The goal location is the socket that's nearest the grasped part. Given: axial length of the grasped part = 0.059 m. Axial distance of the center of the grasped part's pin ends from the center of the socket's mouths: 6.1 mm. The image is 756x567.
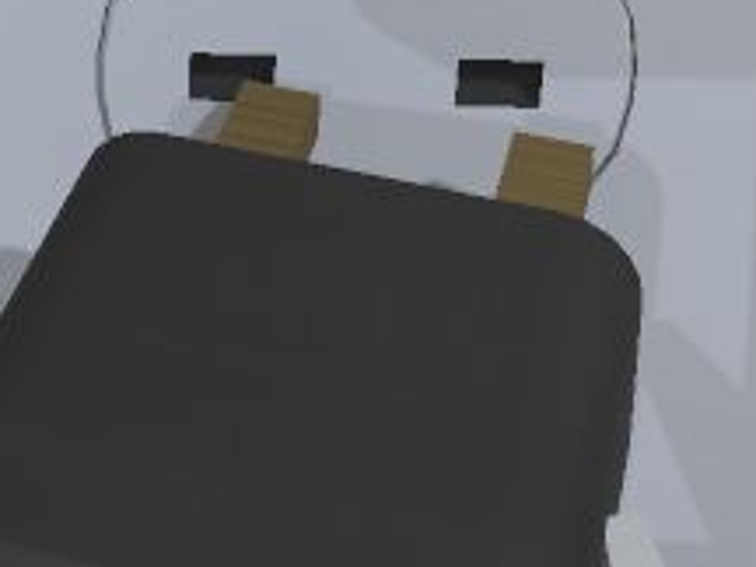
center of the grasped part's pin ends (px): (416, 129)
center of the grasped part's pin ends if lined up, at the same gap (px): (369, 129)
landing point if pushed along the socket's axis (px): (410, 80)
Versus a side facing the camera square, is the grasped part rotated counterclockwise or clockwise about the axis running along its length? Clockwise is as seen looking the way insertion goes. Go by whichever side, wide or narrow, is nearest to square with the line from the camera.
counterclockwise
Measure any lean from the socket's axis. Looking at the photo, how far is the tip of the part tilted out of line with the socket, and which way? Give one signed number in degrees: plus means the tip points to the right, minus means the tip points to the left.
17°
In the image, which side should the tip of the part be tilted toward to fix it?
Left
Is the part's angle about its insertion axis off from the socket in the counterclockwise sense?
Yes.
